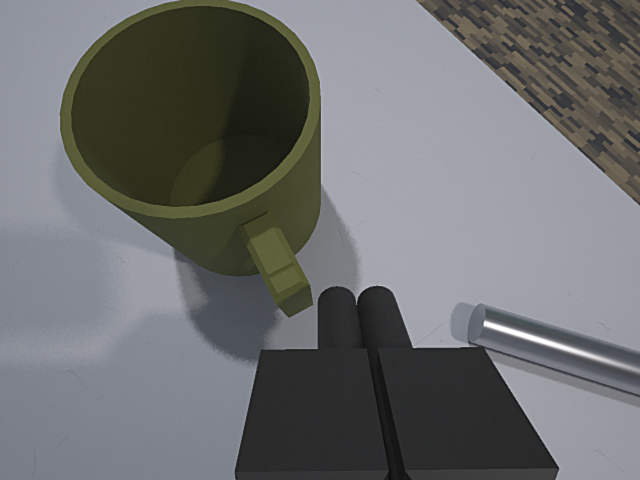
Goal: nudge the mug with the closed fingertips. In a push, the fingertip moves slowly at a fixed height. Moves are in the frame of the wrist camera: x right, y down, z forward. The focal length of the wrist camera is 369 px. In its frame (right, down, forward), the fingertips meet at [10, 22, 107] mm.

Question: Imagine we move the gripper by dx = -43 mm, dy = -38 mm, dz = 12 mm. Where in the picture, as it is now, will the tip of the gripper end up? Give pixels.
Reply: [217, 189]

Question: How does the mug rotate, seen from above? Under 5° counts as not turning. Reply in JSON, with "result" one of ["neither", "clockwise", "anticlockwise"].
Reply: {"result": "clockwise"}

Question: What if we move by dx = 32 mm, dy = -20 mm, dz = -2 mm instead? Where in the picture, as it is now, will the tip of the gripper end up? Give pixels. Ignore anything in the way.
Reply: [469, 244]

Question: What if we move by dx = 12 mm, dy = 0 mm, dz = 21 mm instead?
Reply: [384, 302]
